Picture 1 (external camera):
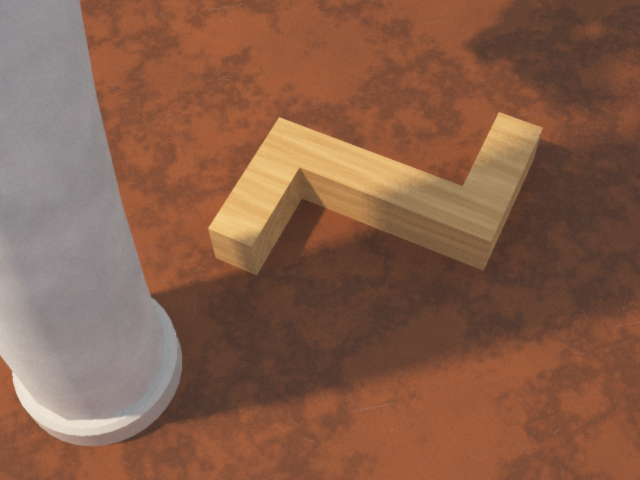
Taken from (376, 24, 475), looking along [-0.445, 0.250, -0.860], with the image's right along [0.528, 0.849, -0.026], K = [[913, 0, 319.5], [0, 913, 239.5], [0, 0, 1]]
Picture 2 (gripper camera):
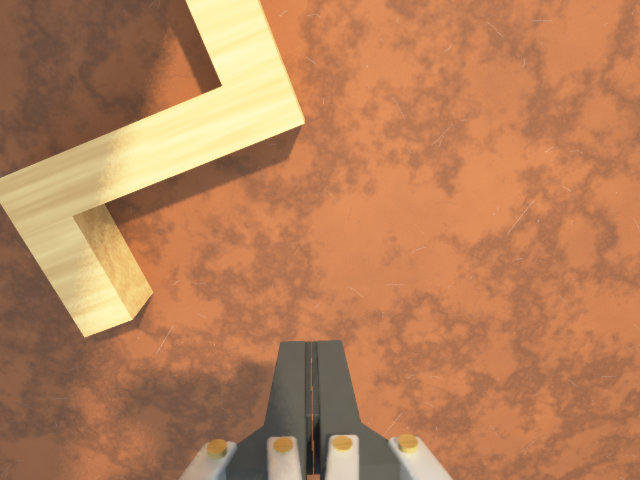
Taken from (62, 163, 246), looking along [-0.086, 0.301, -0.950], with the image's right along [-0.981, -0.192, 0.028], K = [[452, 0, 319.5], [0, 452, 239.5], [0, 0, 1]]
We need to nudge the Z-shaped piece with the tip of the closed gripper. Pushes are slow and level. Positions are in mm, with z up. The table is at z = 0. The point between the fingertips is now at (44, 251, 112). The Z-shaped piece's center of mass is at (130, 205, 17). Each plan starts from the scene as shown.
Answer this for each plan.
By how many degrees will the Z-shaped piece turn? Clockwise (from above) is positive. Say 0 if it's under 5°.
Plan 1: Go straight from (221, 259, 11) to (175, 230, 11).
0
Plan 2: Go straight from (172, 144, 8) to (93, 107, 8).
23
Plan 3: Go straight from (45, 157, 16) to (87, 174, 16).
0
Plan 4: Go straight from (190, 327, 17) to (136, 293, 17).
-12
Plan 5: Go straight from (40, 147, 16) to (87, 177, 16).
0
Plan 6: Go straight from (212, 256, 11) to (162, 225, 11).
0
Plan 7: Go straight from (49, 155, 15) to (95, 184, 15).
0
